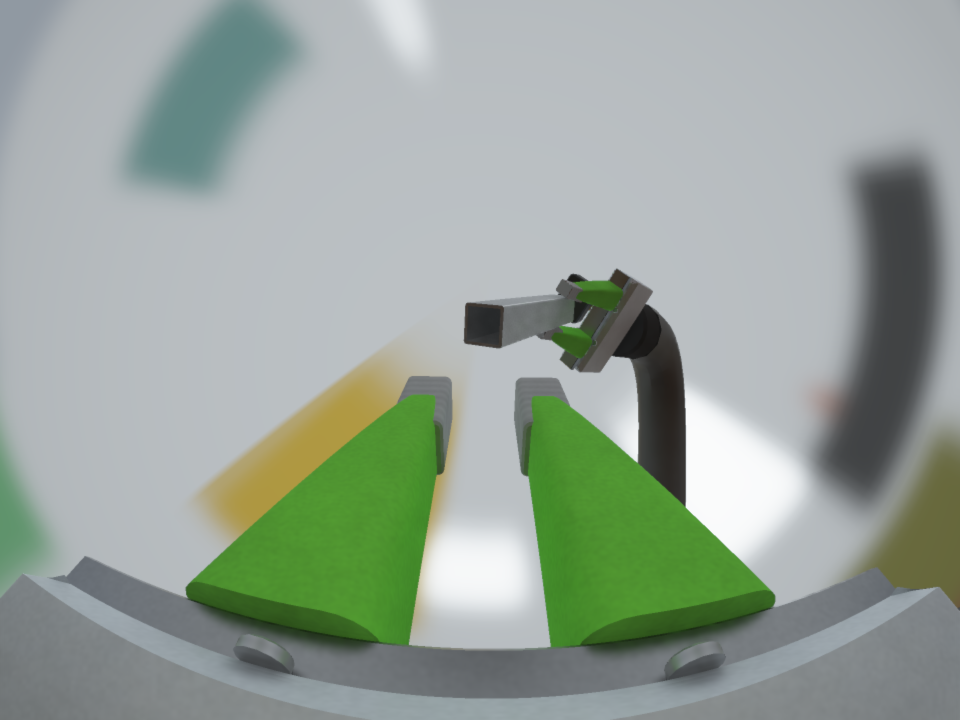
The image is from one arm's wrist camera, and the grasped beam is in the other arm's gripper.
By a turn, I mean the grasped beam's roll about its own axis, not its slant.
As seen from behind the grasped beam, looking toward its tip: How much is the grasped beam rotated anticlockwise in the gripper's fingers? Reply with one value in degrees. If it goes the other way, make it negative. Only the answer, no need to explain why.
-27
